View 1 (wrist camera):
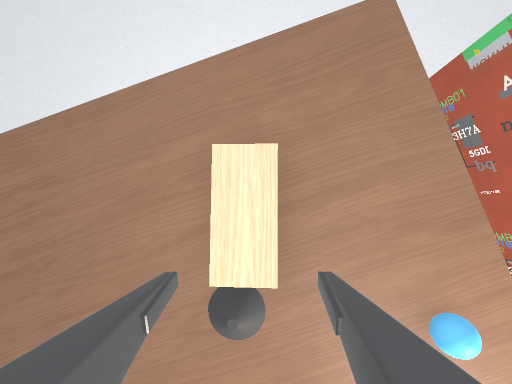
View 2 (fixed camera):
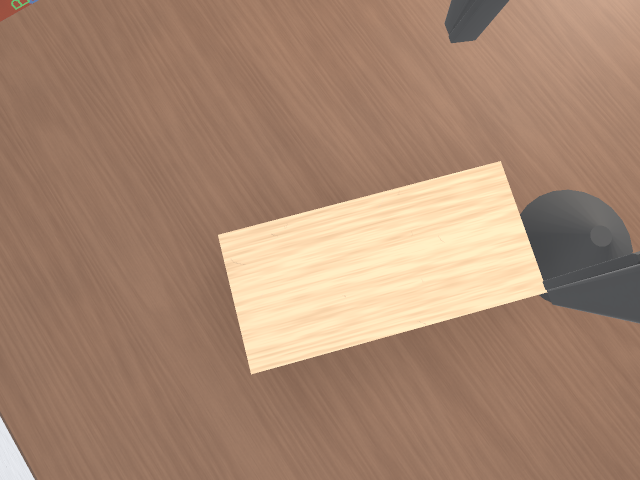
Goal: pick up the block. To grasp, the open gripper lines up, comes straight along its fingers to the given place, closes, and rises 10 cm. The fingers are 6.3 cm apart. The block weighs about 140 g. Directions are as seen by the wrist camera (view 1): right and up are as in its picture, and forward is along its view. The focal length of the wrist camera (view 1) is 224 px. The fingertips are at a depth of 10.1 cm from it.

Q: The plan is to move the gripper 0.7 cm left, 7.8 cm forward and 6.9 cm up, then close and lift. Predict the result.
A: It's held firmly, and lifts cleanly.
